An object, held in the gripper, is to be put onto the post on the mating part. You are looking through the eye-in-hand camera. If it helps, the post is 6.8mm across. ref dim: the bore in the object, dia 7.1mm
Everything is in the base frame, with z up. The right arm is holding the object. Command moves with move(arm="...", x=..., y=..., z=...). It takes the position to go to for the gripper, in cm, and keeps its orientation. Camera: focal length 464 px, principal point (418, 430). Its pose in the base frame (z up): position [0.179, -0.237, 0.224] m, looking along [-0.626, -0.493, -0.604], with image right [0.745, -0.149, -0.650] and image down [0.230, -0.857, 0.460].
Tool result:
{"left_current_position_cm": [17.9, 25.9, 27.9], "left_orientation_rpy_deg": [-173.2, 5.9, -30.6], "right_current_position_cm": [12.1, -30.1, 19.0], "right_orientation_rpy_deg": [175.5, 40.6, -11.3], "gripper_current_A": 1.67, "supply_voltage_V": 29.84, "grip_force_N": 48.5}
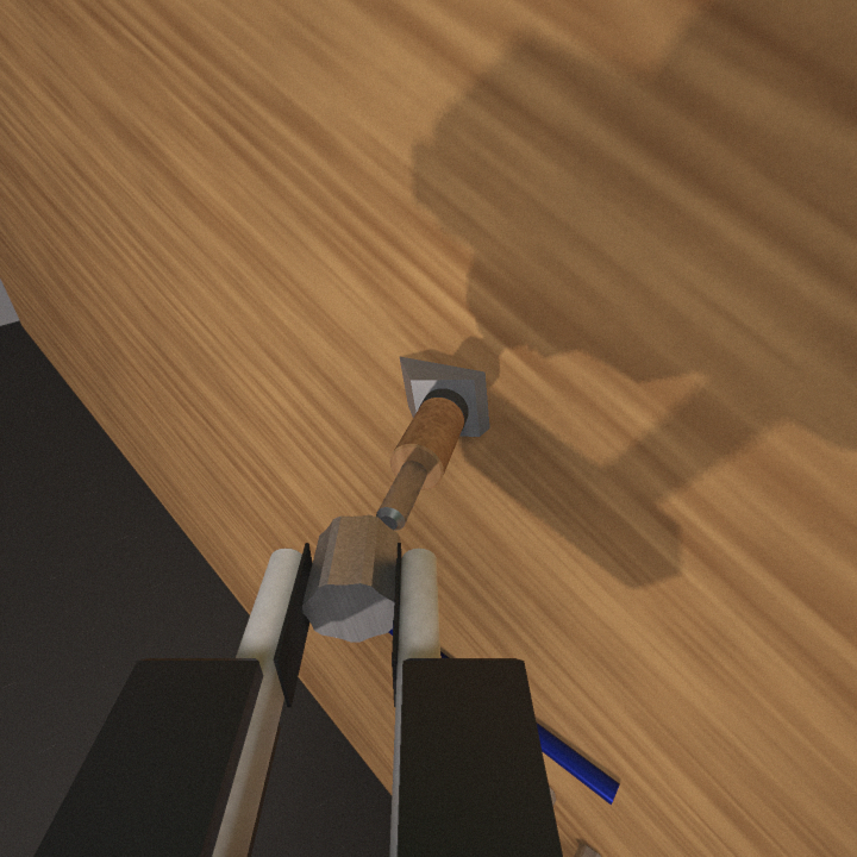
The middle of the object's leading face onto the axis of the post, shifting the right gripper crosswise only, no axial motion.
move(arm="right", x=12.3, y=-30.4, z=18.9)
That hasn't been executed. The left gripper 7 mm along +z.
move(arm="left", x=17.9, y=25.9, z=28.6)
